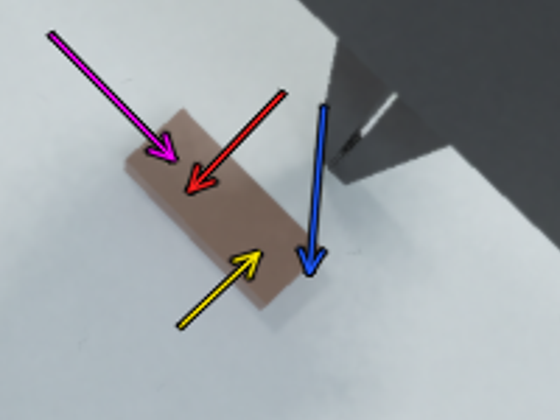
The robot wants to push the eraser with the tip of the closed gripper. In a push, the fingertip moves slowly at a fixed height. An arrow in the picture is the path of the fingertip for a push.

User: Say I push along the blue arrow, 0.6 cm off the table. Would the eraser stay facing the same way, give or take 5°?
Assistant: No.

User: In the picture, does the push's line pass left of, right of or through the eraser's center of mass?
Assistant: Right of it

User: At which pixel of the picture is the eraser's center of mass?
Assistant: (221, 209)

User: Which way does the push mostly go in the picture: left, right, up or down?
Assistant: down

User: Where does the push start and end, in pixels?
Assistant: From (323, 107) to (309, 272)
